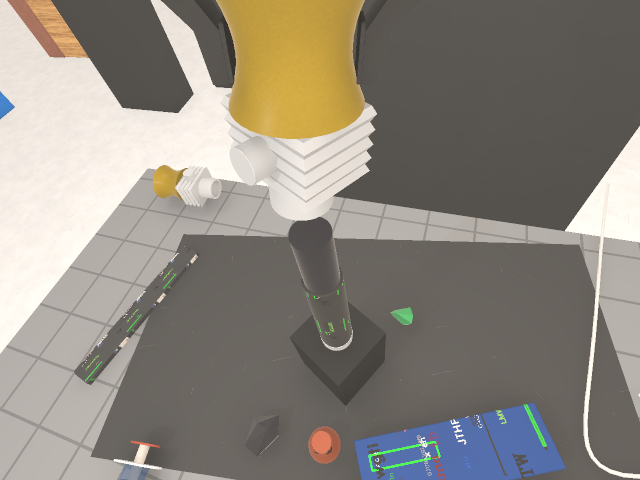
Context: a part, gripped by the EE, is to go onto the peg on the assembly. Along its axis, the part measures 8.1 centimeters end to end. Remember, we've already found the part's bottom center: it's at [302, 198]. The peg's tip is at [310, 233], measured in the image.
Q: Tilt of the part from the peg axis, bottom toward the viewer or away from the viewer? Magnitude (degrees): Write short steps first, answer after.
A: If it were straight, the part would be seen about 43° from end-on
It's seen about 48° from end-on
Its rear end leans 48 - 43 = 5° away from the viewer, so its bottom points toward the viewer
So: 5° toward

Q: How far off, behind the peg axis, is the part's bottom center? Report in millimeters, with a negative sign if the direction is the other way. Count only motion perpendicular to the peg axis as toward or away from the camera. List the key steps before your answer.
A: Bottom at [302, 198], peg at [310, 233]
Gap along the axis ≈ 22.6 mm
Pushed straight on, it lands at [310, 229]
Its miss has a component of 3.3 px away from the viewer
Scale that way ≈ 1.64 px/mm
Offset = 3.3 / 1.64 = 2.0 mm
So: +2.0

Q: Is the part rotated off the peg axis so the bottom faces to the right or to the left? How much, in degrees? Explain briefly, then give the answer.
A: Bottom at [302, 198]
50 mm back along its center line: [296, 84]
If it were straight, that would be at [274, 94]
The difference has a component of 23.2 px to the right
At about 3.1 px/mm, that's 23.2 / 3.1 = 7.5 mm
Its rear end leans asin(7.5 / 50) = 9° that way, so its bottom points to the left
So: 9° left

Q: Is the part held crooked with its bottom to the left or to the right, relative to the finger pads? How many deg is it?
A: 0°
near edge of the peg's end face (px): [314, 250]
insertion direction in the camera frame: [0.13, 0.57, 0.81]
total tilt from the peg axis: 9°
